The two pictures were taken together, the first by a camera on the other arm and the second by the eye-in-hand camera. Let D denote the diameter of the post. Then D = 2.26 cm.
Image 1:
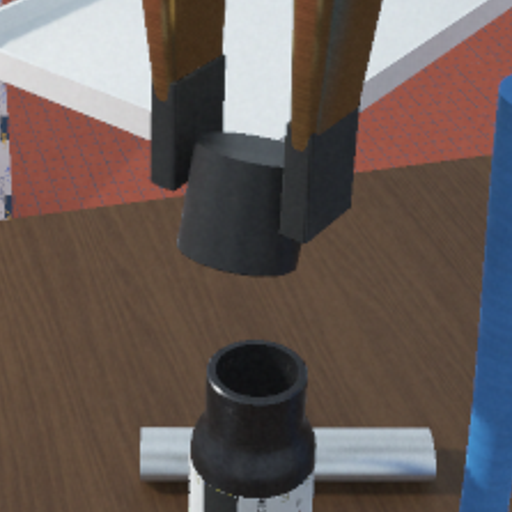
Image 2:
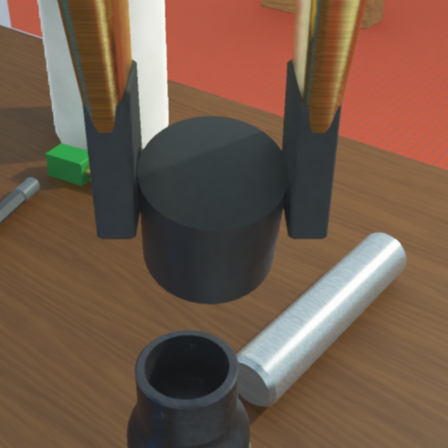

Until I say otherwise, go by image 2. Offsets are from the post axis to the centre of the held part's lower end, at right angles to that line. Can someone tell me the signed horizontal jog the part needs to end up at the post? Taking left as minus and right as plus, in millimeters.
-4.9 mm
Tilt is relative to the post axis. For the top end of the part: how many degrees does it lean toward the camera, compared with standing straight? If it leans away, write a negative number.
+18°
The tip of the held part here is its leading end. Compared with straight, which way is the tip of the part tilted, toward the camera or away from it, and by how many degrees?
Away from the camera, 18°
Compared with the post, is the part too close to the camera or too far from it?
Too far
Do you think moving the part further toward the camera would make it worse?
No
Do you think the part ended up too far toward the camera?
No
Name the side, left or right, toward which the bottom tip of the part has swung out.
left
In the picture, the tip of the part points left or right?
left
